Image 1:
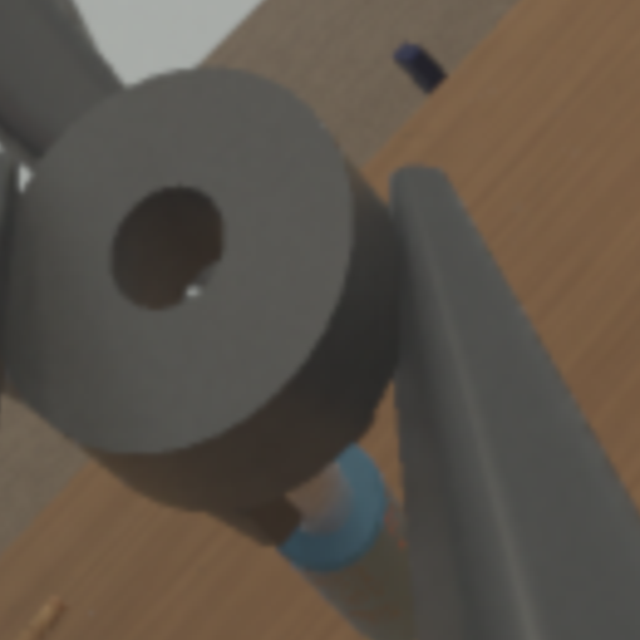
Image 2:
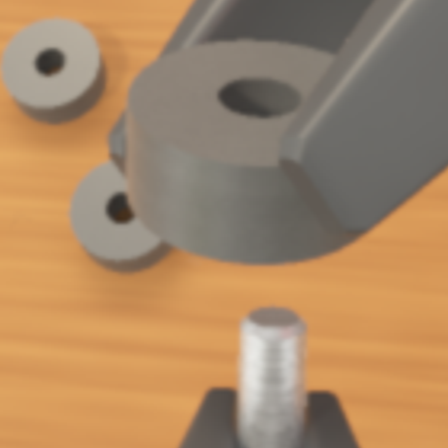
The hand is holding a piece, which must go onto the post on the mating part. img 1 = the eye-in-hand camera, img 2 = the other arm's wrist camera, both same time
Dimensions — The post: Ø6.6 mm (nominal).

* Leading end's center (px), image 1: (233, 313)
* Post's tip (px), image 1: (184, 330)
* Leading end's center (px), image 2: (254, 190)
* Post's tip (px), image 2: (273, 317)
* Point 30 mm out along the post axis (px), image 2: (282, 15)
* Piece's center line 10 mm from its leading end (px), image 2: (259, 103)
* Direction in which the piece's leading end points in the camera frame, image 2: [-0.05, 0.91, 0.41]
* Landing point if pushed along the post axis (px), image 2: (251, 291)
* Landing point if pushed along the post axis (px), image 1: (264, 357)
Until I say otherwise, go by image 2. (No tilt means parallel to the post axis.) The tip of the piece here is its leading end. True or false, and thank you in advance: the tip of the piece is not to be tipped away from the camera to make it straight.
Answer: True
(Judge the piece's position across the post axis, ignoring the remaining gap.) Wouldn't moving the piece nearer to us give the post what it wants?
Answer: Yes
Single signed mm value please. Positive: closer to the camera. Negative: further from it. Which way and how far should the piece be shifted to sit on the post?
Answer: 6.0
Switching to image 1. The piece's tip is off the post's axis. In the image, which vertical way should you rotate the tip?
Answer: Up
